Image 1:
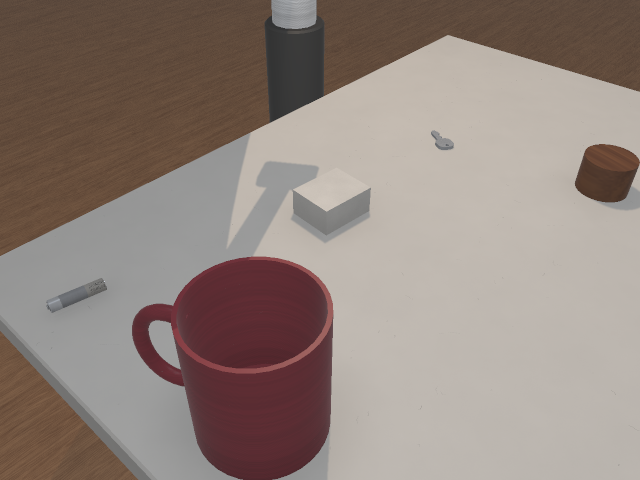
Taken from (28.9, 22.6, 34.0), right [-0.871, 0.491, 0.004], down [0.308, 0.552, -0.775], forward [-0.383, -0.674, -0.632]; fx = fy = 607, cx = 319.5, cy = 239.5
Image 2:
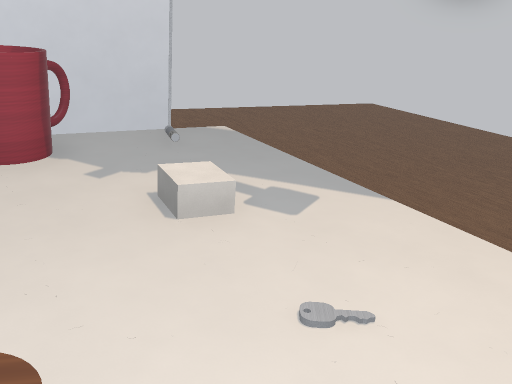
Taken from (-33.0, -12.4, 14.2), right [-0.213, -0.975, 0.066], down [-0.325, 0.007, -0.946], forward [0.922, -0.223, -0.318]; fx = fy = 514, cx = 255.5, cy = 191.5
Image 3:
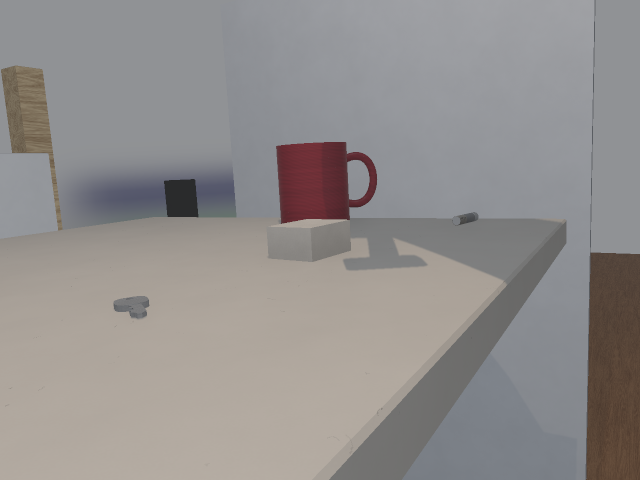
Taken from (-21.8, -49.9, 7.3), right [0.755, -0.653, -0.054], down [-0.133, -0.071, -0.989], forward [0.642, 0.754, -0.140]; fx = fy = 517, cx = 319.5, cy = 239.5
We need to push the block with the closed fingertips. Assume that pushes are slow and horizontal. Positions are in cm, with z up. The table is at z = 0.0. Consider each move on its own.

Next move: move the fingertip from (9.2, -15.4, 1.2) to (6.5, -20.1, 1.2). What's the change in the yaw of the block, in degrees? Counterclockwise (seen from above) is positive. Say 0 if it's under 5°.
-36

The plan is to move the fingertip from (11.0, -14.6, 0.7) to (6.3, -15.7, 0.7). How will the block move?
It slides, and turns counterclockwise by about 15° (seen from above).

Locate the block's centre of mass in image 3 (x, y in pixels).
(309, 238)

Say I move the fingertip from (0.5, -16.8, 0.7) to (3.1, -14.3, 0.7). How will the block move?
It slides, and turns clockwise by about 25° (seen from above).

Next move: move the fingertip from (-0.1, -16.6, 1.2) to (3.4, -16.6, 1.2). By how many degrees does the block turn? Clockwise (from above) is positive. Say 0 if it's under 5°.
0

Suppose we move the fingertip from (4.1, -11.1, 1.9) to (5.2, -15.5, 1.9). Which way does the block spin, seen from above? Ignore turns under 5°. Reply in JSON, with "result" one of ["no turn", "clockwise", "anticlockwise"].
{"result": "no turn"}

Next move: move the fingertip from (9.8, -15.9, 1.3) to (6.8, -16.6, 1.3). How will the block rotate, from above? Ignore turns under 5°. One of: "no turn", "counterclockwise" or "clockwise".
no turn

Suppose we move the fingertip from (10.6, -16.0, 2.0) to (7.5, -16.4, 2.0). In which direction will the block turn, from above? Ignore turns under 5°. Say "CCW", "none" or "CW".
none

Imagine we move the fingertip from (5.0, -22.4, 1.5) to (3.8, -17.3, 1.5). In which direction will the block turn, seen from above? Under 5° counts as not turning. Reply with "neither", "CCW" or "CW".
CW

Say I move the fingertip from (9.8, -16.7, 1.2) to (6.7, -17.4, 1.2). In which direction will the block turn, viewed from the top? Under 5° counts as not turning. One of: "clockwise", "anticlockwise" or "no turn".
clockwise

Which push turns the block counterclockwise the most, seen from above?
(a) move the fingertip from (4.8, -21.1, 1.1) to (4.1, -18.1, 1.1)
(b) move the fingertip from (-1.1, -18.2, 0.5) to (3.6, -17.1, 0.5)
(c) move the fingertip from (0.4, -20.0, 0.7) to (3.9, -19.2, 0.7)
(c)
